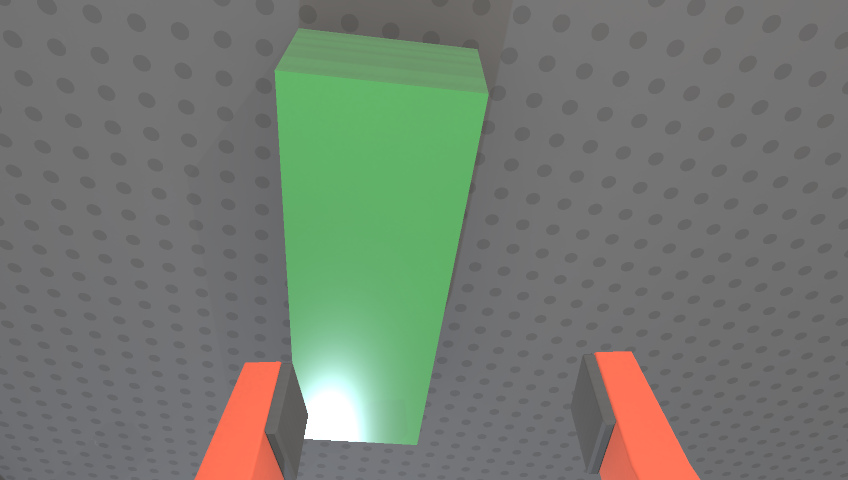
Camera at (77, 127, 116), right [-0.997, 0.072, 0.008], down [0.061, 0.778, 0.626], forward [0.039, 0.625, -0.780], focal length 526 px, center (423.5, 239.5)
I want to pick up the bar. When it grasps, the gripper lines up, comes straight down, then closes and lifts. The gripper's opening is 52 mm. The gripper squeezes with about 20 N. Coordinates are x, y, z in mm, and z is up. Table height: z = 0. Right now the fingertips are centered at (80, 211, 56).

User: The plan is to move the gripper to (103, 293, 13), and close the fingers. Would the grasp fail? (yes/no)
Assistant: yes

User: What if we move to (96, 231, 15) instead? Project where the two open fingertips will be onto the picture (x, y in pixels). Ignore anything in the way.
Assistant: (285, 309) and (474, 304)

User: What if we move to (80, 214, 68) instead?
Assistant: (293, 461) and (590, 453)

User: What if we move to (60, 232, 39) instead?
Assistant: (414, 379) and (632, 373)

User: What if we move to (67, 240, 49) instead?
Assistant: (387, 438) and (611, 432)
